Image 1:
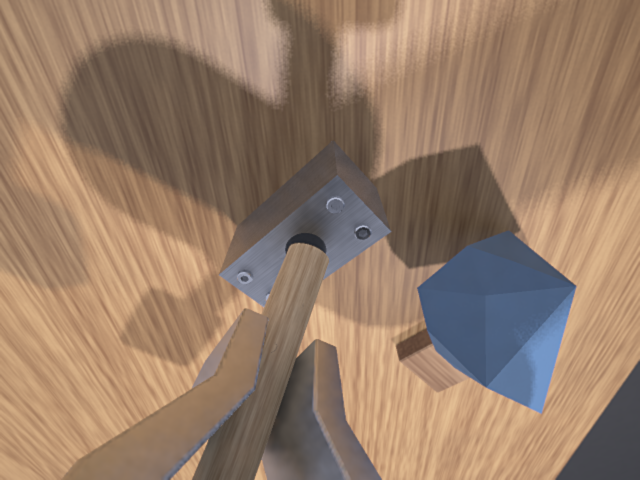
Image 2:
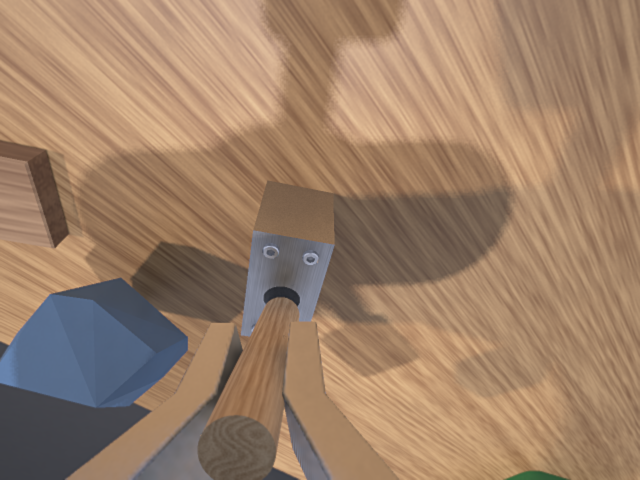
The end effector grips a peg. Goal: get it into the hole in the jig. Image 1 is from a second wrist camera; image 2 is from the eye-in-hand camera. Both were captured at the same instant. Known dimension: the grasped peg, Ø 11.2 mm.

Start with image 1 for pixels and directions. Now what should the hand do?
Swing the peg's rear end 16.5 degrees right and 26.1 degrees to the near side, pivoting on its tip. Move the peg 0.9 mm left and 1.7 mm to the far side. Then guide it straight in.
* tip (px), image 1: (308, 255)
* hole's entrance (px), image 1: (305, 250)
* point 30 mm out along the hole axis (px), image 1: (301, 334)
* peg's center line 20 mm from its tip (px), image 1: (281, 326)
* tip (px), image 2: (281, 315)
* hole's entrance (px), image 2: (281, 299)
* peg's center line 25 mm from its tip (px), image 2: (269, 352)
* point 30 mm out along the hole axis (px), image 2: (269, 392)
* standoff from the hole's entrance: 4.7 mm
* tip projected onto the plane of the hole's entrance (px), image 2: (282, 303)
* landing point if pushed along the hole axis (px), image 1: (309, 245)
